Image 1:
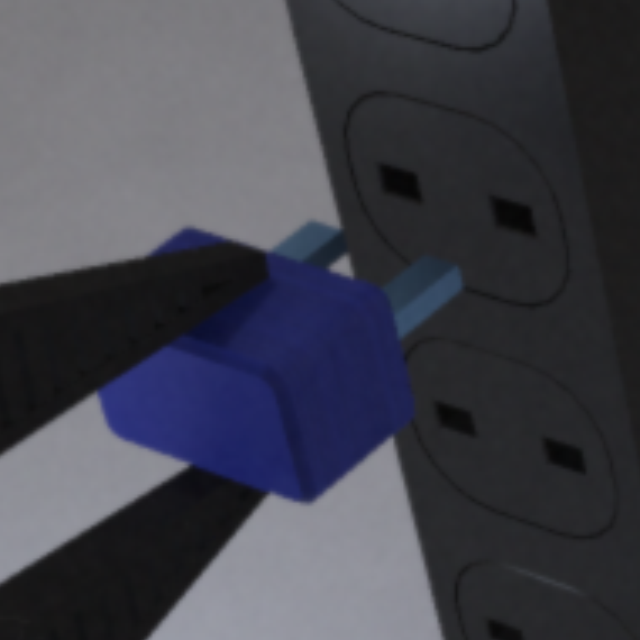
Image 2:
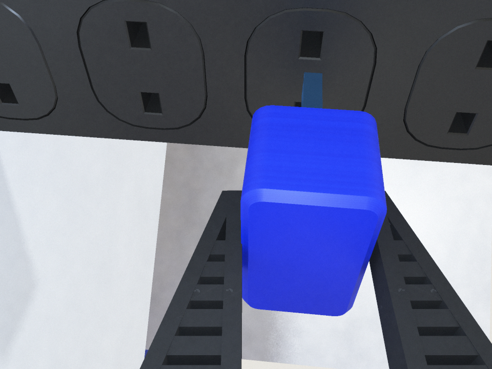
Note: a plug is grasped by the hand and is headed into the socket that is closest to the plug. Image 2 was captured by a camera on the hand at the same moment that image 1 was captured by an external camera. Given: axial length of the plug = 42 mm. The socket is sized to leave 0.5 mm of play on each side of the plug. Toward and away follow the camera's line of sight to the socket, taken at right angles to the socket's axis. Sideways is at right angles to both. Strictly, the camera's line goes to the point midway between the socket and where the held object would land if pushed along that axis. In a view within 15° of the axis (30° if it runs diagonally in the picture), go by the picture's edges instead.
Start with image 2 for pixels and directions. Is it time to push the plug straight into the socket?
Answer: Yes. It's lined up and straight, so slide it straight in.
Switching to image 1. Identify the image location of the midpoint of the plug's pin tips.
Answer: (388, 251)
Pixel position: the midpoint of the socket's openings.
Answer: (455, 200)
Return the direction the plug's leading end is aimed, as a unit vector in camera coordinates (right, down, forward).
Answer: [0.55, -0.53, 0.65]
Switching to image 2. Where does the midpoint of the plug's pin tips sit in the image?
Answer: (307, 119)
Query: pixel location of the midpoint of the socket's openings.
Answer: (307, 81)
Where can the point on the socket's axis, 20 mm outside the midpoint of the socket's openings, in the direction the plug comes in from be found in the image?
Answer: (305, 132)
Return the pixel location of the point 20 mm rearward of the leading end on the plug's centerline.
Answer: (305, 180)
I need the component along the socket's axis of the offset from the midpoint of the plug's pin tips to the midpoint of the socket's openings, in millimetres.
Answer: 15 mm
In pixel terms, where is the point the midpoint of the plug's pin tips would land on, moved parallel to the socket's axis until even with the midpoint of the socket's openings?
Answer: (307, 82)
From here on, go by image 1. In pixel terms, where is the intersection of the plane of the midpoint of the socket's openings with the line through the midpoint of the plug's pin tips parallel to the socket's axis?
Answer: (455, 198)
